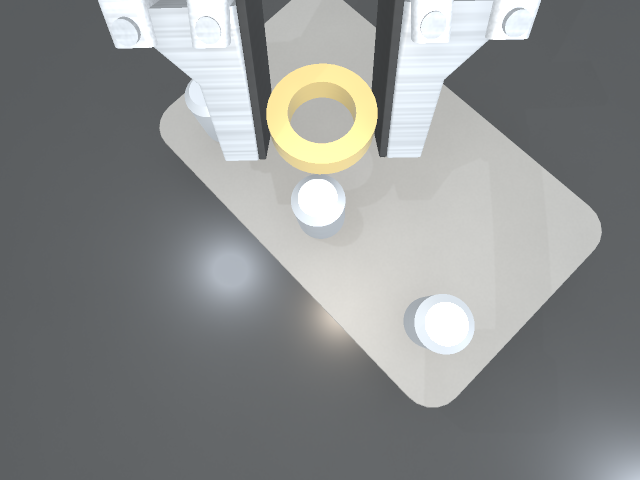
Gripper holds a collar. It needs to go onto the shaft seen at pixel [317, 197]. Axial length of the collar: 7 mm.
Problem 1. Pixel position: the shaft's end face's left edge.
x=297, y=200
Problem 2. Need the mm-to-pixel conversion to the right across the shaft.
4.0
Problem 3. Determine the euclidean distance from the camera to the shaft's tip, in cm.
9.6 cm
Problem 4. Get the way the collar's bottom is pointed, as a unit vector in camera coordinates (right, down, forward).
[0.01, 0.23, 0.97]
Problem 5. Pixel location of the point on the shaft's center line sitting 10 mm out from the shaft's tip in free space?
x=315, y=184
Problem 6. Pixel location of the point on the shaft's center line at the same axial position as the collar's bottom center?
x=317, y=196
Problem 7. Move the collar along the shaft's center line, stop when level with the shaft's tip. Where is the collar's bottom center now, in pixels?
x=322, y=127
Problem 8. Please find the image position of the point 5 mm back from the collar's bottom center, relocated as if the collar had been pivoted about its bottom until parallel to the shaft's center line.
x=321, y=116
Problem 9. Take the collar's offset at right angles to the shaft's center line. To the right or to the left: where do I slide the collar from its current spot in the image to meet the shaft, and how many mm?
To the left, 4 mm
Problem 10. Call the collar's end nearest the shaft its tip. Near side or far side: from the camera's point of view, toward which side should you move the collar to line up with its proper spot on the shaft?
Near side
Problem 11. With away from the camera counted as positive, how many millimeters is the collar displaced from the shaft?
19 mm
